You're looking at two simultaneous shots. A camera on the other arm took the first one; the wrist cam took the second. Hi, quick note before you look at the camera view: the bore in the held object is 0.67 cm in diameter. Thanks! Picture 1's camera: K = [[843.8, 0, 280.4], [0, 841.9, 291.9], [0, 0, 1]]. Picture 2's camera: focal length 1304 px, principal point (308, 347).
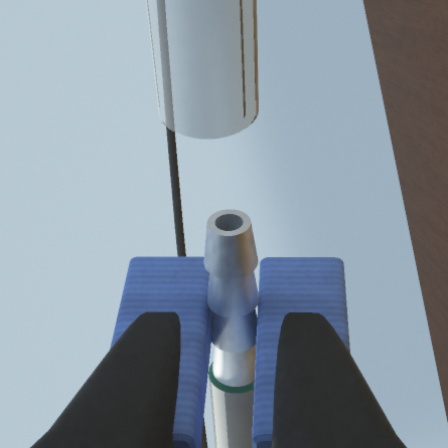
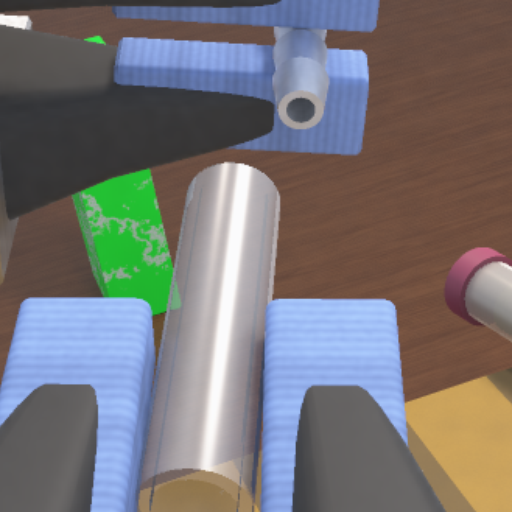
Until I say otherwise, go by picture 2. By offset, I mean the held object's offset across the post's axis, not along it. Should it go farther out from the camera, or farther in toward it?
Farther out from the camera, 0.9 mm.

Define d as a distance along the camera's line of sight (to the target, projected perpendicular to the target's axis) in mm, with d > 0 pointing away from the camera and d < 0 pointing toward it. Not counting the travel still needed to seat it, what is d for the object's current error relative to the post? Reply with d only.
-0.9

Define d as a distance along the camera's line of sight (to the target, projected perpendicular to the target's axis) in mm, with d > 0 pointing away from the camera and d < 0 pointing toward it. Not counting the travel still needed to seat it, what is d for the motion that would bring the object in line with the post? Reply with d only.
0.9

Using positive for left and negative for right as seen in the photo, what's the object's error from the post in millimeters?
+6.6 mm

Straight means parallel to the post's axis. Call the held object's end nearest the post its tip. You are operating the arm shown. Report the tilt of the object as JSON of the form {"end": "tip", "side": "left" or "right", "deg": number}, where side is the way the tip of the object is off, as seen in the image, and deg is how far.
{"end": "tip", "side": "right", "deg": 3}

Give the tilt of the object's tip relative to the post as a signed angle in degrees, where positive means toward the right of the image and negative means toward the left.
+3°

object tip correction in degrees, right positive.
-3
